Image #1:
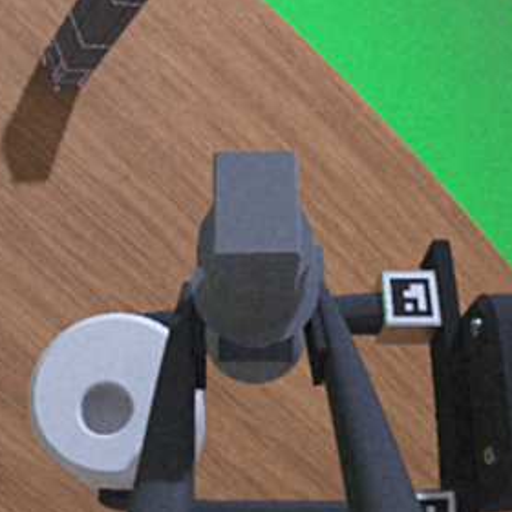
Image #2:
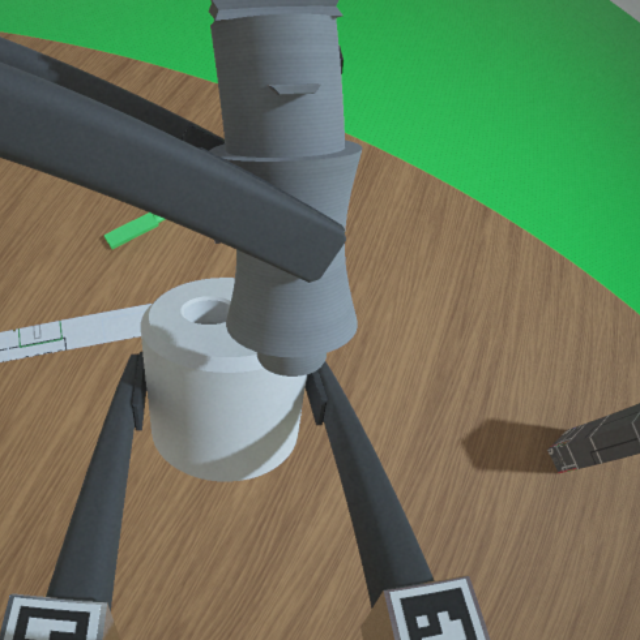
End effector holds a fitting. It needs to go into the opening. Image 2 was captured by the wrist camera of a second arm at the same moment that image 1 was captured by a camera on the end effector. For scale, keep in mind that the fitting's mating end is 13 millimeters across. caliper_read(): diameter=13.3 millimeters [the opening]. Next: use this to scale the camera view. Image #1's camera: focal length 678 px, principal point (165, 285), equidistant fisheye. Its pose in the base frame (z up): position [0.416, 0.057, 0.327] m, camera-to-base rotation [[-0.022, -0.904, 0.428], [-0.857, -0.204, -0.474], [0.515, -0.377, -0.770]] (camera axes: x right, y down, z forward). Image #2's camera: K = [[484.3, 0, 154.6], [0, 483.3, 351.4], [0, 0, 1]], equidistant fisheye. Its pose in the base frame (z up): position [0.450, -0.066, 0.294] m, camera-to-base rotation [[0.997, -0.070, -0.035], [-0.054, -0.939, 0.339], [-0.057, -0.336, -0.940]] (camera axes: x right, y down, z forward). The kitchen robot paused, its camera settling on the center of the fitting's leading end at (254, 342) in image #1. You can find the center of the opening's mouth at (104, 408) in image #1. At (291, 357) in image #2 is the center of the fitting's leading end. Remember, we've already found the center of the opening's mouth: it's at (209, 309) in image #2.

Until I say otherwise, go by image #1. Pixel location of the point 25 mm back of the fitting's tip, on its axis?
(255, 308)

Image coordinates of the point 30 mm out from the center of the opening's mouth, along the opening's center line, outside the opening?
(81, 371)

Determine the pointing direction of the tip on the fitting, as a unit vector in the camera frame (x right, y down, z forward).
[0.12, 0.36, 0.93]

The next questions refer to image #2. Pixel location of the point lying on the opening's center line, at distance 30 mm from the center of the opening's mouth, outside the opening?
(206, 198)

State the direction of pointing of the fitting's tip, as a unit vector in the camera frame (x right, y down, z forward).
[0.15, 0.84, 0.53]

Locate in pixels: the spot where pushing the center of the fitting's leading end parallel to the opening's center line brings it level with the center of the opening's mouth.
(286, 400)

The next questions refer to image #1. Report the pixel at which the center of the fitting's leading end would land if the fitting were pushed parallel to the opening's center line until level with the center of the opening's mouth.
(252, 357)

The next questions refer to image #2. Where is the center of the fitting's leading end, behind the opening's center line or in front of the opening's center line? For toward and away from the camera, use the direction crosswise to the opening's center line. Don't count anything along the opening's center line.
in front

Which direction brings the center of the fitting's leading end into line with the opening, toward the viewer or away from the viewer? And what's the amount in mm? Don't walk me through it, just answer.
away, 34.7 mm

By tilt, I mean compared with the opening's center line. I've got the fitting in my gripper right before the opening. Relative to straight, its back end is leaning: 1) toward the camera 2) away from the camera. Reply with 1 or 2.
2

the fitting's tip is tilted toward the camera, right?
yes

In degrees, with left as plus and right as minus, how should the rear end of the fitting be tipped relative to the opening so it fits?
-4°

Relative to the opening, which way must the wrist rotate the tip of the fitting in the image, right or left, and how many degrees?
Left, 4 degrees
